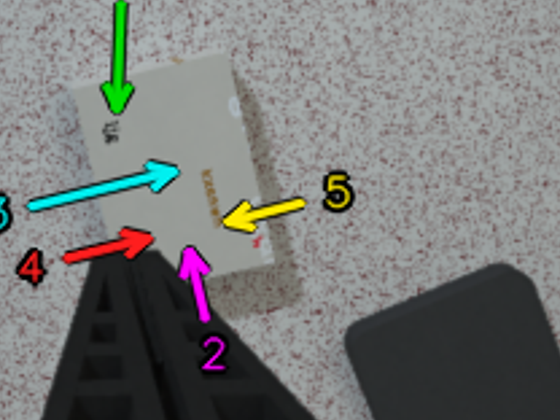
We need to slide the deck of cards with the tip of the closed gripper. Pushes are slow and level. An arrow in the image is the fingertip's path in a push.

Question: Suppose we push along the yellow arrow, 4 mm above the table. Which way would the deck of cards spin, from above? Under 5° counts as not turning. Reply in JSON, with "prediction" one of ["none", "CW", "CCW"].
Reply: {"prediction": "CW"}
